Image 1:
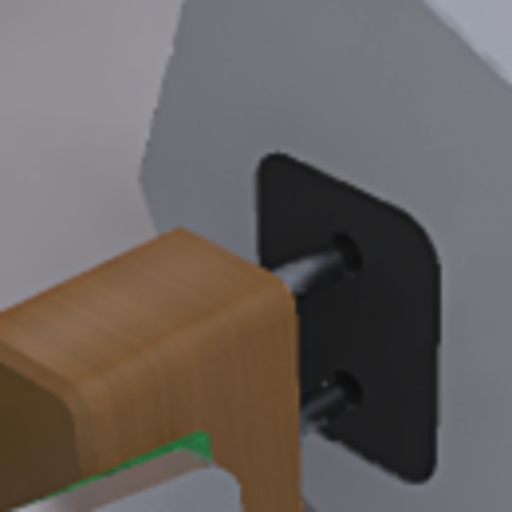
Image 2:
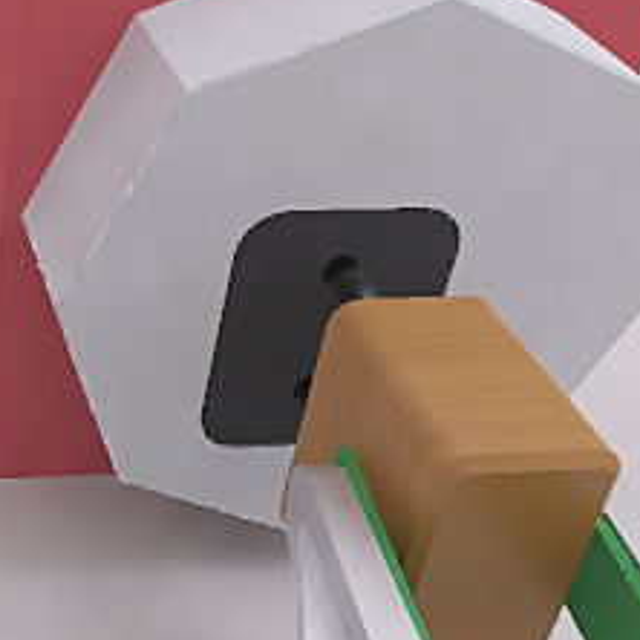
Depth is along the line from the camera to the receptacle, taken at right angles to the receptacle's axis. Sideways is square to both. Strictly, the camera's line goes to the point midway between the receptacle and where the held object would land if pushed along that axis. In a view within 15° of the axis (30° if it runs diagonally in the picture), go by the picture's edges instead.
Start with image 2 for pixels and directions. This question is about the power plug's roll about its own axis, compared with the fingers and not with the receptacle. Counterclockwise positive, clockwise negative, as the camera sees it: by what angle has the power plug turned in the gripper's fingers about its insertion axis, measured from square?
-3°
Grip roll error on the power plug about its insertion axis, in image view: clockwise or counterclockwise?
clockwise
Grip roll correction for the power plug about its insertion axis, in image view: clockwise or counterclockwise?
counterclockwise
